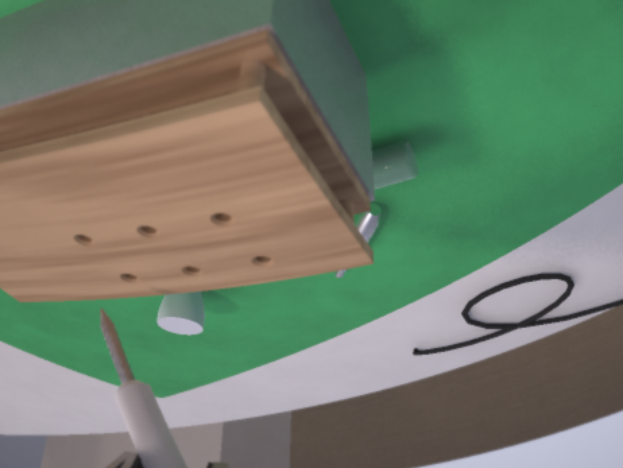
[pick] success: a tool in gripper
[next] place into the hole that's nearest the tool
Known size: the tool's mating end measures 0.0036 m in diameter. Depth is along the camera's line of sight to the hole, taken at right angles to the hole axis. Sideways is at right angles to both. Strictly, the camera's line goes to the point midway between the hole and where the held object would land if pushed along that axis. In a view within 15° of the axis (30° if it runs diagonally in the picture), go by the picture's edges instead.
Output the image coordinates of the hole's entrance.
(129, 278)
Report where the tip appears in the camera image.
(101, 308)
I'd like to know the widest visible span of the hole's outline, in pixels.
14 px
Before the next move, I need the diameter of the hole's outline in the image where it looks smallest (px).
6 px
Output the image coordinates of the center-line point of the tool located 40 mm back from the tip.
(154, 443)
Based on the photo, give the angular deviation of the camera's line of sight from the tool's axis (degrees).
60 deg
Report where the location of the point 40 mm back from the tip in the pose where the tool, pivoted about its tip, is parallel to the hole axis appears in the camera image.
(71, 450)
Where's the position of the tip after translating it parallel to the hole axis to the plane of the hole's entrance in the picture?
(110, 269)
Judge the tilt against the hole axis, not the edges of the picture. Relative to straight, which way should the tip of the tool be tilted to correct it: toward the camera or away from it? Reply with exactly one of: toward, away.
toward
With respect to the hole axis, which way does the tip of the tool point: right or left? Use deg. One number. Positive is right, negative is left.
-27
